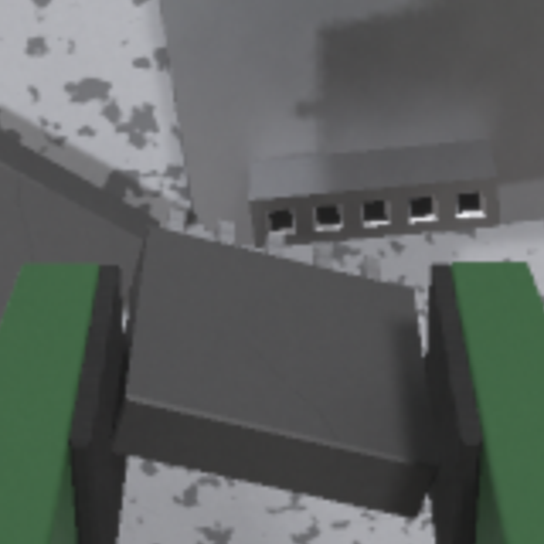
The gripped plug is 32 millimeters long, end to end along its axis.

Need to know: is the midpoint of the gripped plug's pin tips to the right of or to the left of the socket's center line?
left
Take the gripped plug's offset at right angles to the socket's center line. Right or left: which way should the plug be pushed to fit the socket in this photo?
It should be pushed to the right.
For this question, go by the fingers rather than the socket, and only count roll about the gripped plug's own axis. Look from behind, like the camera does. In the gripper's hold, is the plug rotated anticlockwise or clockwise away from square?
It's rotated clockwise by 17 degrees.
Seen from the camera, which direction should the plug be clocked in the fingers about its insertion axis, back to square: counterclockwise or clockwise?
counterclockwise
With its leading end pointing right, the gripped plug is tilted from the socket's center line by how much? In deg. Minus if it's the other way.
0
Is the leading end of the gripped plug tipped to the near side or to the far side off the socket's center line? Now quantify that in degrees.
0 deg
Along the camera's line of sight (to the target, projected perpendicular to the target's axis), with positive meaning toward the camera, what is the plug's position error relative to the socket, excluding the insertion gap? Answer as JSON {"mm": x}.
{"mm": 3.6}
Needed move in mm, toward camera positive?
-3.6 mm
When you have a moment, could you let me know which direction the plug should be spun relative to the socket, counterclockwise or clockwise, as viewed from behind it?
Counterclockwise
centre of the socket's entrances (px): (375, 213)
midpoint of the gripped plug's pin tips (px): (273, 239)
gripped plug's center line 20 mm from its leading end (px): (274, 367)
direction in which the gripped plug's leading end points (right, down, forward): [0.00, -0.43, 0.90]
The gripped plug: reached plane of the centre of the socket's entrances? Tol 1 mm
no
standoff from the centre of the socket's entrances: 9.2 mm
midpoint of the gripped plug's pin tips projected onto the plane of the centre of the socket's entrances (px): (273, 191)
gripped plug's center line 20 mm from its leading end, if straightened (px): (274, 367)
